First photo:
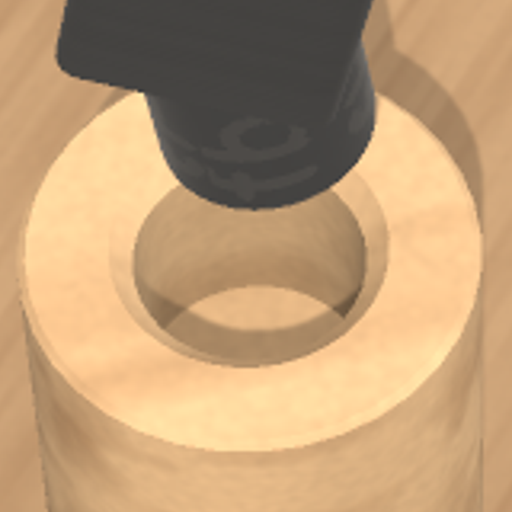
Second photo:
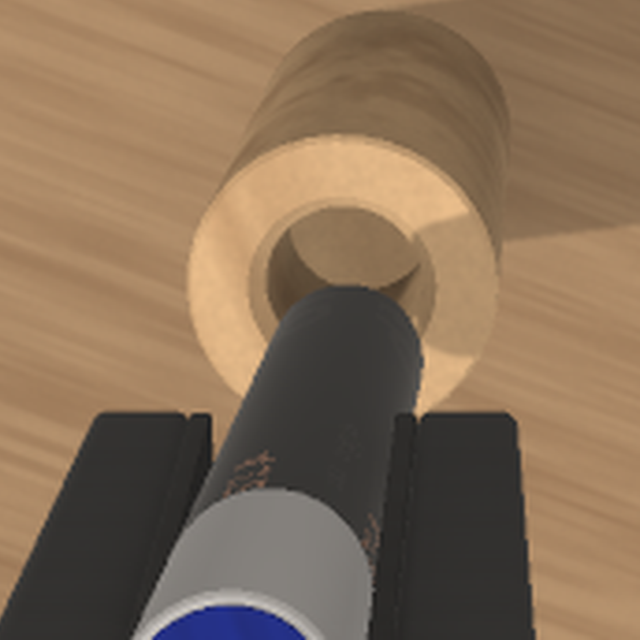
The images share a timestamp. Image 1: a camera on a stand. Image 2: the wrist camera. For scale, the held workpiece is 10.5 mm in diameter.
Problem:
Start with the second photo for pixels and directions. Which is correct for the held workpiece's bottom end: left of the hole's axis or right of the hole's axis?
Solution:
Right
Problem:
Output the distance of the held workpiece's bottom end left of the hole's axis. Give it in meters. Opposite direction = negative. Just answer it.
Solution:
-0.0016
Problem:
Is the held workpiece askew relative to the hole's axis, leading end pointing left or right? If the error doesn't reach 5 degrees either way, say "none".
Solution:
none
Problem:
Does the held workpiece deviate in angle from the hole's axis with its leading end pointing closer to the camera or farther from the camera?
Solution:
Farther
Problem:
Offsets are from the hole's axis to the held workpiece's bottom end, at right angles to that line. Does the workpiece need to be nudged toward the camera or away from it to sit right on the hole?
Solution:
Toward it
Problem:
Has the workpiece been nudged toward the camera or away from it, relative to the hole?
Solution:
Away from it
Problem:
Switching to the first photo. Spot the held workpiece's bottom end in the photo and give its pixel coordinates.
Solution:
(268, 123)
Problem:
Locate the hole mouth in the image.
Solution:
(248, 247)
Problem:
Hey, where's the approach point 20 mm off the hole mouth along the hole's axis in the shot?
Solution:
(233, 6)
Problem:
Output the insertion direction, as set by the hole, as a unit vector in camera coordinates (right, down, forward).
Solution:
[0.04, 0.60, 0.80]
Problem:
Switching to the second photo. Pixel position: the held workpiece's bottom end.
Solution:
(346, 360)
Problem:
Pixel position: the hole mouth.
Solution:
(342, 288)
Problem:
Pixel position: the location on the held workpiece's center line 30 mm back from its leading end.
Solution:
(277, 567)
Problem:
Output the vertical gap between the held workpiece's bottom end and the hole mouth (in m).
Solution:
0.0088 m
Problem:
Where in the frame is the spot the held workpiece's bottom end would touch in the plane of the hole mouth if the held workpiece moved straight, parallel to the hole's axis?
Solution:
(361, 302)
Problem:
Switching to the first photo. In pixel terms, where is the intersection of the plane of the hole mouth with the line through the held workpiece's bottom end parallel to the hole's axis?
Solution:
(274, 226)
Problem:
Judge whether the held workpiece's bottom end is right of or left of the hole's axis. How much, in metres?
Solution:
Right, 0.0013 m
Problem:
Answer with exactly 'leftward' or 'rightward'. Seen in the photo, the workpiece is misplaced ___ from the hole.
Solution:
rightward
